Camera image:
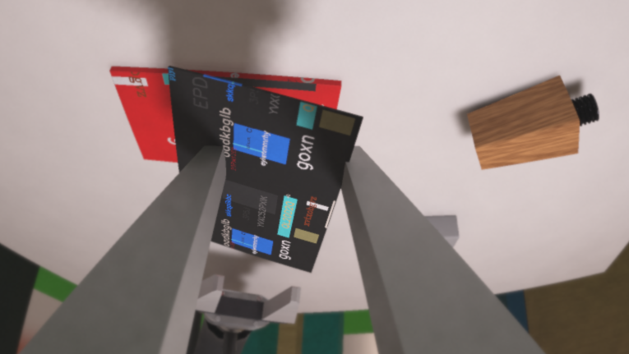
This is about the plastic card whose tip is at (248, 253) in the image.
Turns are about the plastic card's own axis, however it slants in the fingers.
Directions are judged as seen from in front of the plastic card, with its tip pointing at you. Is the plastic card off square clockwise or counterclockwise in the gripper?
counterclockwise
